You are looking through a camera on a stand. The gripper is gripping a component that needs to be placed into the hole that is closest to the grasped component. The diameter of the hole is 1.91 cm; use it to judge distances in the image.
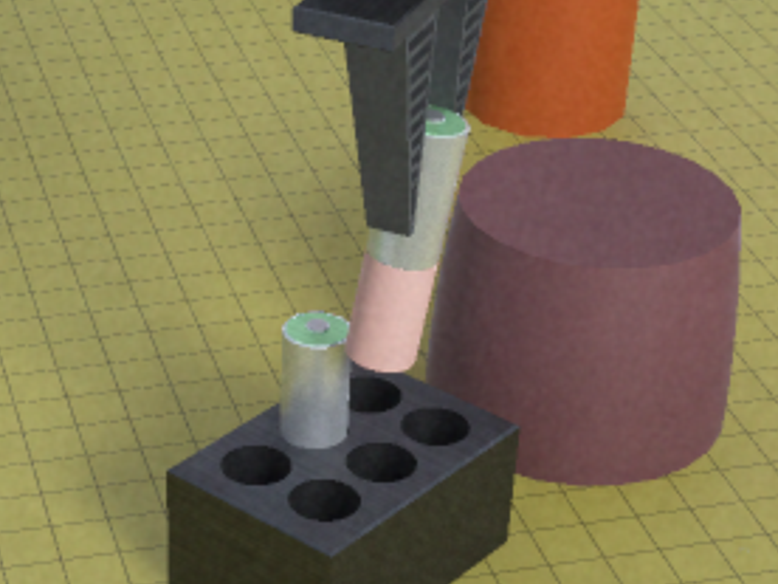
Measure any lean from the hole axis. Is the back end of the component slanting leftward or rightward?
It slants rightward.
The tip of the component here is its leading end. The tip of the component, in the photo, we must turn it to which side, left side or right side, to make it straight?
right
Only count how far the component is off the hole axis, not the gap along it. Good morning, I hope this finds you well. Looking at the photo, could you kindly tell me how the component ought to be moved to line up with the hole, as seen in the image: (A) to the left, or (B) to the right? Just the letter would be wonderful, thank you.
B
